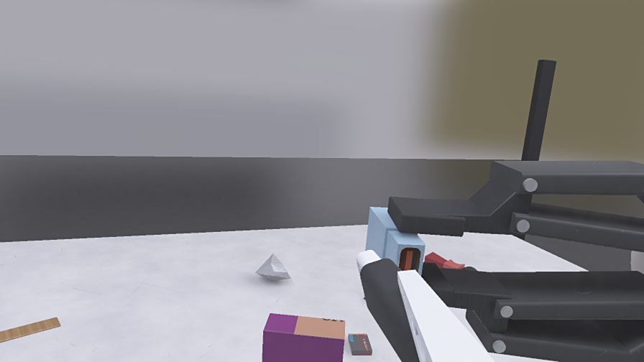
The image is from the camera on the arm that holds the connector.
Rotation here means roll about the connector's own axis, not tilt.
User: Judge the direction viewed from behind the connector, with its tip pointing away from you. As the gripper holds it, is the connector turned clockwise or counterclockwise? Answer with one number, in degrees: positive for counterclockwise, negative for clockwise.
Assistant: 7
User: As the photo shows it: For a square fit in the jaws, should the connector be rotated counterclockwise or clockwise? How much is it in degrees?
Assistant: clockwise, 7 degrees
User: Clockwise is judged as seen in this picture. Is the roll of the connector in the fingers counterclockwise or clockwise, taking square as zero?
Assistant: counterclockwise
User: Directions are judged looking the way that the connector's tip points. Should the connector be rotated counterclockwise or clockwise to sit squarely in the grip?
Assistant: clockwise
